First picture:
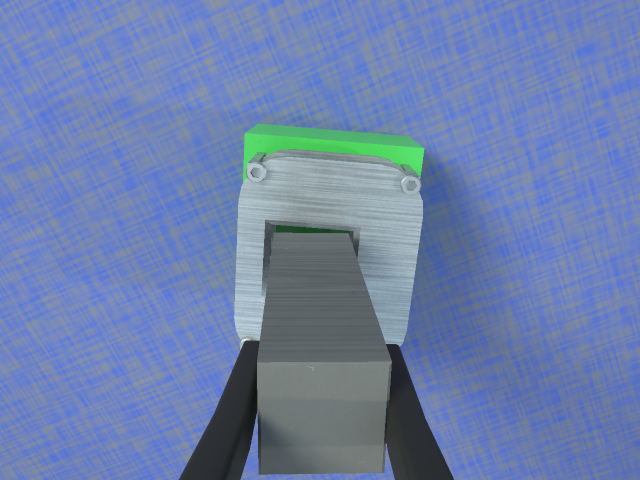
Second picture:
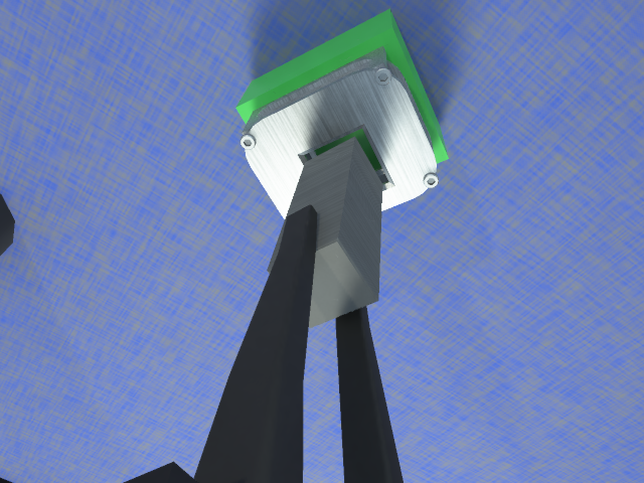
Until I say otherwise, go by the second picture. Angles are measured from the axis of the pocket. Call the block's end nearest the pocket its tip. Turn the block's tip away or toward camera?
toward
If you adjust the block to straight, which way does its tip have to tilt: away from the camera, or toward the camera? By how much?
Toward the camera, 2.7 degrees
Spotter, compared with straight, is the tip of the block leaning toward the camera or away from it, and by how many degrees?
Away from the camera, 2.7°
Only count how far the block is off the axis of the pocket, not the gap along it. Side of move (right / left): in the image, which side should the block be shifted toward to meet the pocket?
Right
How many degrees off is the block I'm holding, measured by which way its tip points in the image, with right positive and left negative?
1.9°
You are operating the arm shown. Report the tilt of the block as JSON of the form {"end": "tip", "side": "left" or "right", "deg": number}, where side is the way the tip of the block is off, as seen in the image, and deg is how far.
{"end": "tip", "side": "right", "deg": 1.9}
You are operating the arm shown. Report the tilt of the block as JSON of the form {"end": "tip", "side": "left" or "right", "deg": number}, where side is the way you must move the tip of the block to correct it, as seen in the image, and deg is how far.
{"end": "tip", "side": "left", "deg": 1.9}
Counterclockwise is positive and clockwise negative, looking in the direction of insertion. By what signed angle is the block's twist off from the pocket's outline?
+3.4°
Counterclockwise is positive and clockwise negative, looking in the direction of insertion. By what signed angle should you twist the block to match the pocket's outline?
-3.4°
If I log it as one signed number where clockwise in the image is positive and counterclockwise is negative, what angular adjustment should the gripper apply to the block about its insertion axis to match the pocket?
3.4°
